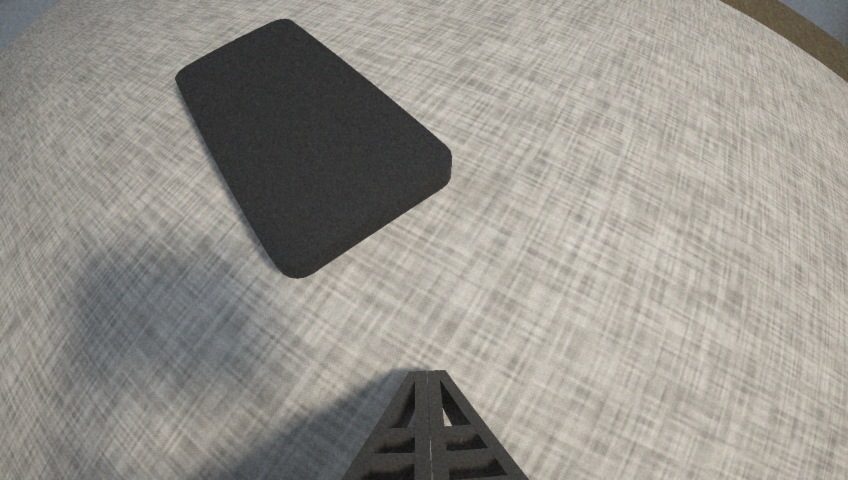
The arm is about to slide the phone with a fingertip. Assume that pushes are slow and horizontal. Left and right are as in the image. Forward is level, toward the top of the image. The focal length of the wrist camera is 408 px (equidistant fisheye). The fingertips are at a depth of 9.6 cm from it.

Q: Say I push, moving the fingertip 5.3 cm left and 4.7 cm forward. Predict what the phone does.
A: It slides, and turns clockwise by about 10° (seen from above).

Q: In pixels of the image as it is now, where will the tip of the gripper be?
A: (255, 222)
